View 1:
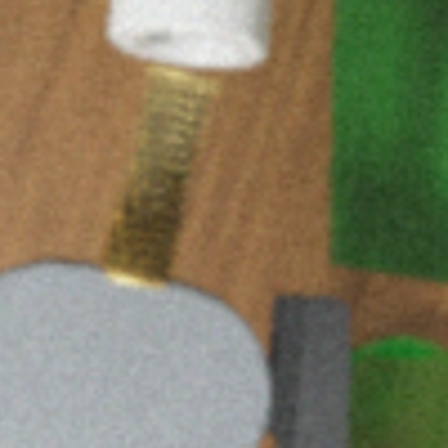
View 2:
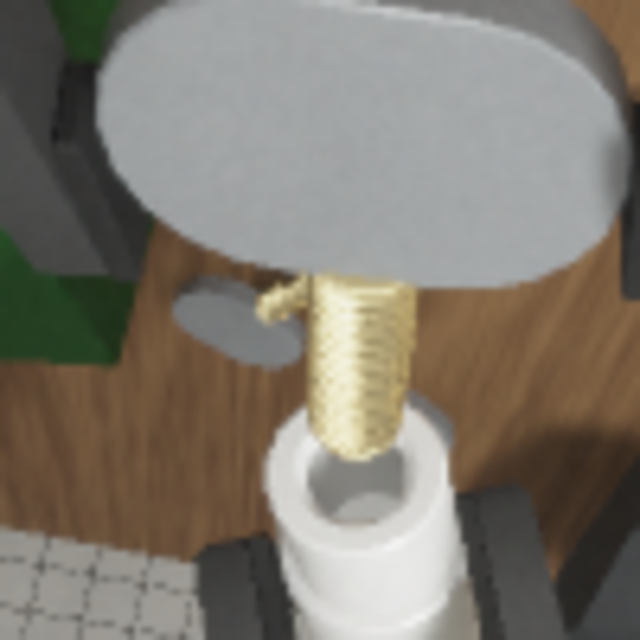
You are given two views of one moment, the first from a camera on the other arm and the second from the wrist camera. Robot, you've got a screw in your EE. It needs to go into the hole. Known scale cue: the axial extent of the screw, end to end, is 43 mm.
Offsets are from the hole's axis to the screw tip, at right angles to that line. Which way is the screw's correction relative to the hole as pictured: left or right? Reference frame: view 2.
Left

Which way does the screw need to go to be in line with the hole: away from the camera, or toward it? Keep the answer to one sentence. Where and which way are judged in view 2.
It needs to go toward the camera.

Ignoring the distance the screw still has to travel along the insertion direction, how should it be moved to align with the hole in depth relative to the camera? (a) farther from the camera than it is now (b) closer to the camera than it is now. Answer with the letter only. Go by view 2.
b

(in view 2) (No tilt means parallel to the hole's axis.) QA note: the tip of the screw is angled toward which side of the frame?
Left

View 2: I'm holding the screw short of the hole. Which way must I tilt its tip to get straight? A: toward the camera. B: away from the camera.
B

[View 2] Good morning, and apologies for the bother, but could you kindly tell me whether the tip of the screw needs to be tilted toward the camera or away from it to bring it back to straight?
Away
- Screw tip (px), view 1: [183, 75]
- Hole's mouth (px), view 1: [188, 49]
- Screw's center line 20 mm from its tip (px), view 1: [135, 270]
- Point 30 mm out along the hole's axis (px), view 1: [158, 363]
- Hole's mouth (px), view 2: [356, 470]
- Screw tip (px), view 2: [354, 420]
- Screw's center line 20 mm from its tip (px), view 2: [364, 258]
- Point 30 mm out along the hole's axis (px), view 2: [304, 272]
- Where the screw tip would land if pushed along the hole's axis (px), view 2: [357, 430]
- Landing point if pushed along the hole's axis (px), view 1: [185, 57]
